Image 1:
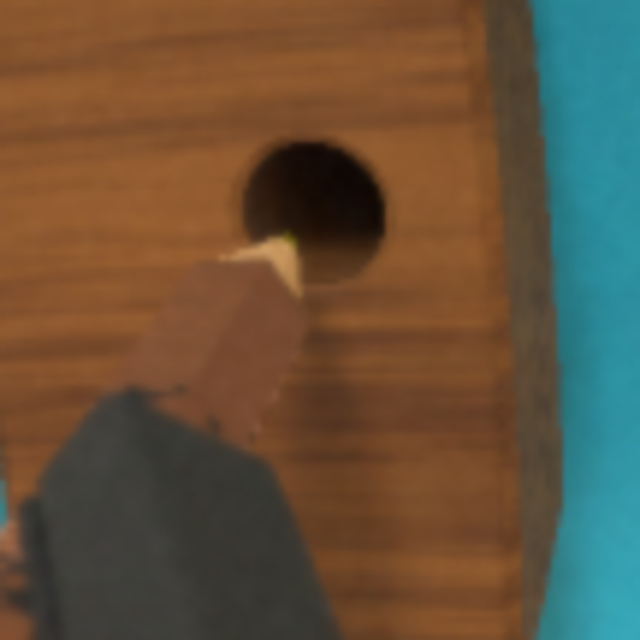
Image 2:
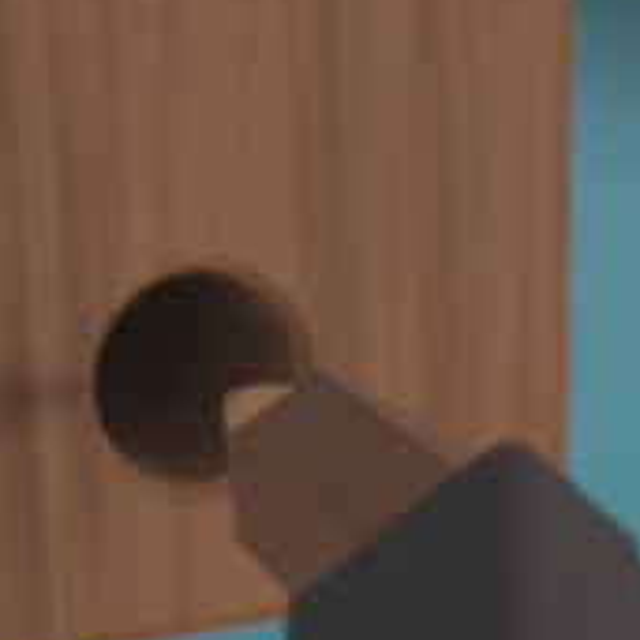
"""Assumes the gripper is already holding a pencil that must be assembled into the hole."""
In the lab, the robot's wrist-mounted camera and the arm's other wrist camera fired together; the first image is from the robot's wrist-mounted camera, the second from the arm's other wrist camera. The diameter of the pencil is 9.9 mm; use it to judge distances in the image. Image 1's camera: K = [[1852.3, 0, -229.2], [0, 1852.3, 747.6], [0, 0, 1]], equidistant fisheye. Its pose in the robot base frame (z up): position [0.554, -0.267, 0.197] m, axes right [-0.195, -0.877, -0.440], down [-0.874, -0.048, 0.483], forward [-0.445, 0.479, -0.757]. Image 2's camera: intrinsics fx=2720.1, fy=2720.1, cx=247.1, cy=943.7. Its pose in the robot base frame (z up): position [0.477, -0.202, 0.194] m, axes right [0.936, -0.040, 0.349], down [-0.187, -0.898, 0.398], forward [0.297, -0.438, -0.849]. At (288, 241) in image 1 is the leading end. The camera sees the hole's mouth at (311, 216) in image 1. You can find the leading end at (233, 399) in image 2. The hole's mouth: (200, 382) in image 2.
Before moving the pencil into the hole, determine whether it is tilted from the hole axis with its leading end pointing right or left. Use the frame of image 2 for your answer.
Right
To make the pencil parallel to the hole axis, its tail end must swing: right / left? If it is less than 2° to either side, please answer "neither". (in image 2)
Right
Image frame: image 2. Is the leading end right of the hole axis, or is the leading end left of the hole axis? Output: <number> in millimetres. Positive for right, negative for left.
0
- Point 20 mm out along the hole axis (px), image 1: (255, 286)
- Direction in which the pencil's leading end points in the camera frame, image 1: [0.43, -0.56, 0.71]
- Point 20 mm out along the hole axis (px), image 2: (344, 478)
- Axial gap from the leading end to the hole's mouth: 6 mm
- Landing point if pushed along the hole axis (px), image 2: (193, 372)
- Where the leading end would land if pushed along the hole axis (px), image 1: (304, 221)
